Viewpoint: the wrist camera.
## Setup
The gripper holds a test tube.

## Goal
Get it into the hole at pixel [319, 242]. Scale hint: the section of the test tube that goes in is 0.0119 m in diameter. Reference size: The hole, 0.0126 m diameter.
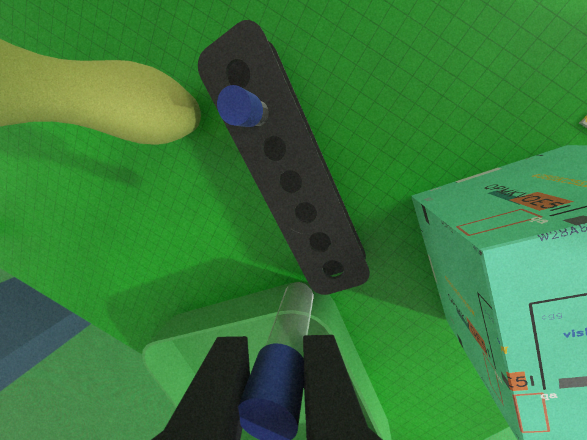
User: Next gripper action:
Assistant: Move the test tube 4.1 mm right and 5.5 mm to the near side. Then push it straight in.
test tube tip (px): (299, 293)
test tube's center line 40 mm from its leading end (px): (274, 390)
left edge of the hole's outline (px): (308, 239)
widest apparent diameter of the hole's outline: 22 px
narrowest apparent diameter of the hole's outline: 20 px
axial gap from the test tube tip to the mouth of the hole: 41.3 mm
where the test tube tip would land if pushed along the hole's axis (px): (310, 249)
